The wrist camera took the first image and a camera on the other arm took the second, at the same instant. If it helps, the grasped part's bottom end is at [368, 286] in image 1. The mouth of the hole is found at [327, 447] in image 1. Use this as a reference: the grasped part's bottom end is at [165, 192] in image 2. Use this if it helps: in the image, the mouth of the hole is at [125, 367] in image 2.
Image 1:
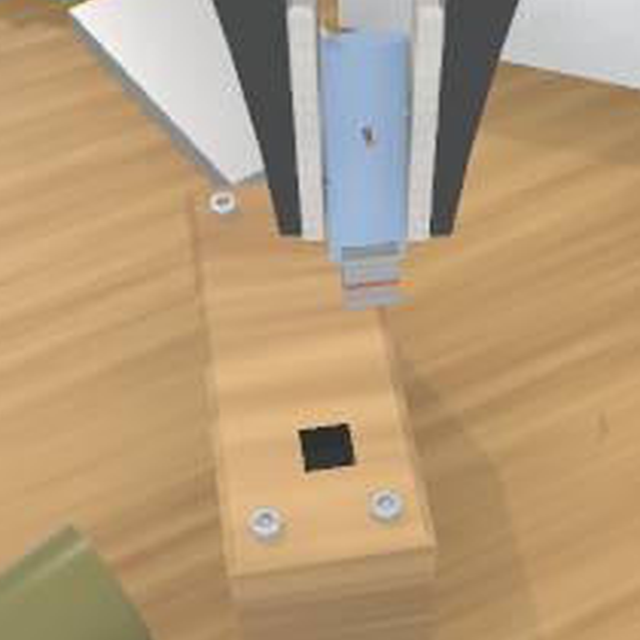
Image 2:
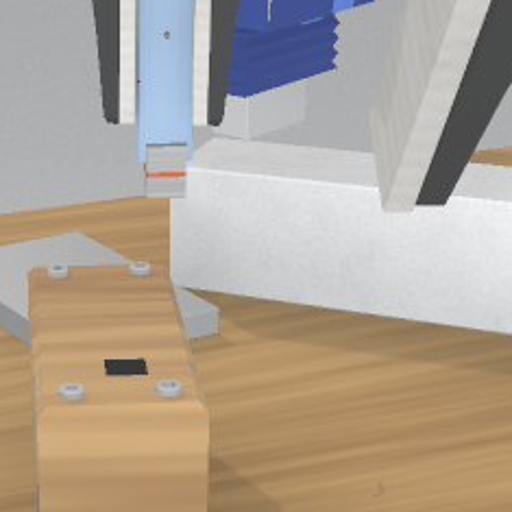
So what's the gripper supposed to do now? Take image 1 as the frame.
Move the grasped part 5.9 mm left and 3.1 mm toward the camera. Then slide it straight in.
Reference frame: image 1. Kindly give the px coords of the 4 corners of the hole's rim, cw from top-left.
[298, 430], [348, 422], [356, 464], [305, 472]
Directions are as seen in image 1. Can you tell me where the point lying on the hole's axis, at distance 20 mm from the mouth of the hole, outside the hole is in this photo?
[319, 352]
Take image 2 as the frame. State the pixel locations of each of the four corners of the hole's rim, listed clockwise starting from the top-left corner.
[103, 360], [144, 358], [148, 374], [106, 376]
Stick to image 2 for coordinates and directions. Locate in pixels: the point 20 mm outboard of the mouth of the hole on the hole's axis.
[125, 247]
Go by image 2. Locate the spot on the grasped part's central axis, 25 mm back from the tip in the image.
[166, 28]
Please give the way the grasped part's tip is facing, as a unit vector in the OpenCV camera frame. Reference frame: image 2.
[0.04, 0.91, 0.42]
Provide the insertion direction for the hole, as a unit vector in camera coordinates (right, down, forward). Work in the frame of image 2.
[0.04, 0.91, 0.42]
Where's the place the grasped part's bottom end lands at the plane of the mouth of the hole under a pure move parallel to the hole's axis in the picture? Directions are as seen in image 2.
[163, 360]
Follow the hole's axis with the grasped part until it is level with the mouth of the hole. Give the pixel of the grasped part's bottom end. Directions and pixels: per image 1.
[371, 425]
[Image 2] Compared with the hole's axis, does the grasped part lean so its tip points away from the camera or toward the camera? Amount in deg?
0 degrees
